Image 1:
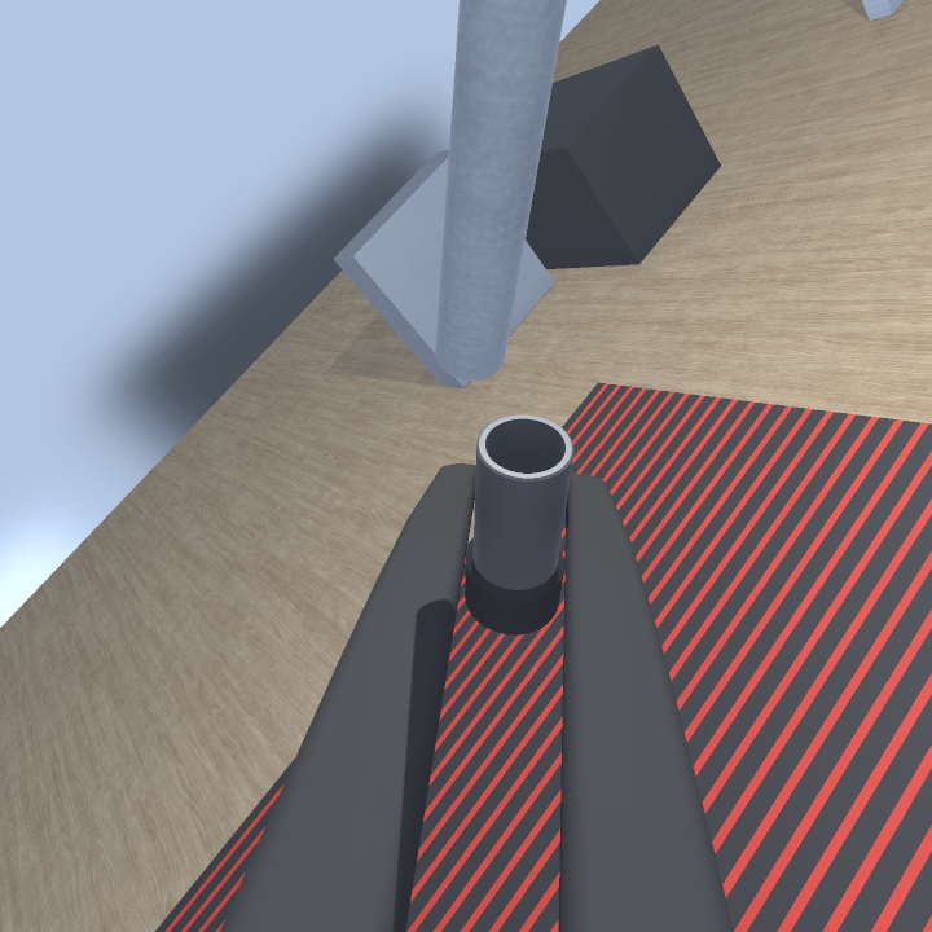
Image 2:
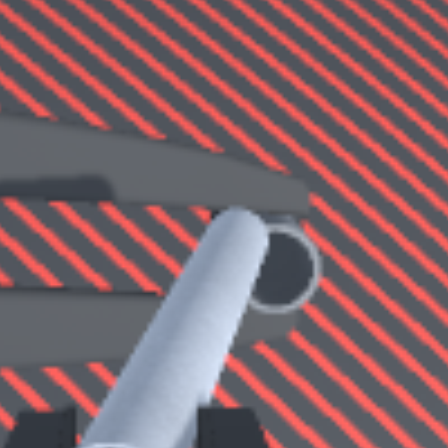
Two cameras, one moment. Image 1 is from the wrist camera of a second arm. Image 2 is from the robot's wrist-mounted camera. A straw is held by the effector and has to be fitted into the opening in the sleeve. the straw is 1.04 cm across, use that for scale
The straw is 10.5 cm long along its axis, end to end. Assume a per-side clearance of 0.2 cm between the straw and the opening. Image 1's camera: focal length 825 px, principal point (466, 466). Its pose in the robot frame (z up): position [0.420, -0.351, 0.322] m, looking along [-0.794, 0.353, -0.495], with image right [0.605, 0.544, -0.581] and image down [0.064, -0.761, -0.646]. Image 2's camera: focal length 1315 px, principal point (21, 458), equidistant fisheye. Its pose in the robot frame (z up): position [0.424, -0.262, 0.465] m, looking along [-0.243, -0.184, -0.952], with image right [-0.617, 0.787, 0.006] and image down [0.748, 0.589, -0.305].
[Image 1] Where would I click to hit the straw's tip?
(470, 353)
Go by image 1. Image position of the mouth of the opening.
(525, 445)
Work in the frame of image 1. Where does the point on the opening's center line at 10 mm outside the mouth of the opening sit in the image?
(529, 402)
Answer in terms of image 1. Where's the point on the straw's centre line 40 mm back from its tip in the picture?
(500, 103)
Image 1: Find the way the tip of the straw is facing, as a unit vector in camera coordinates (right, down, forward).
[-0.08, 0.57, 0.82]
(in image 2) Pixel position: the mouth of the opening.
(275, 269)
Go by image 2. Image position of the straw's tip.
(237, 239)
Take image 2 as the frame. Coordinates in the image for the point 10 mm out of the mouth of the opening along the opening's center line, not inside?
(282, 279)
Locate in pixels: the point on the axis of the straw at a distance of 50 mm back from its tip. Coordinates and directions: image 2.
(196, 325)
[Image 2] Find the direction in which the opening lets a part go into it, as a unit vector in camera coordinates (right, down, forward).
[0.07, -0.32, 0.94]
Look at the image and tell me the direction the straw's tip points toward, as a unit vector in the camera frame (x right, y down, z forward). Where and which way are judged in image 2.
[0.26, -0.38, 0.89]
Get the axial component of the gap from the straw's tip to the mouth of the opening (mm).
27.1 mm
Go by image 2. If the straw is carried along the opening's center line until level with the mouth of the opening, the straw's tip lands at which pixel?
(224, 215)
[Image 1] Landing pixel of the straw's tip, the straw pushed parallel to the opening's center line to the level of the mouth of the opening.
(467, 482)
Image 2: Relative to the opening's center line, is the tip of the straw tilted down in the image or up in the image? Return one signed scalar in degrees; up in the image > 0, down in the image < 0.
4
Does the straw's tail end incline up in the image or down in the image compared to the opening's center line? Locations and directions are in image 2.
Down
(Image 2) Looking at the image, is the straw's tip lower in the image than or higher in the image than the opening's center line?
Higher
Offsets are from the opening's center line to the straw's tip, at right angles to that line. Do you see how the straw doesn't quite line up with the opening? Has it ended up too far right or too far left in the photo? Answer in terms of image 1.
It's ended up too far left.
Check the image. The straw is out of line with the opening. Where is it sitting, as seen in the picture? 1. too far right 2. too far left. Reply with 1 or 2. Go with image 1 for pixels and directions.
2
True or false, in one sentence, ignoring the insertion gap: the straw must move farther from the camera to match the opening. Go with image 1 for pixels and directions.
True, it must move farther from the camera.
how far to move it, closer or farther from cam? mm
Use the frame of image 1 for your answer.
farther, 10.2 mm
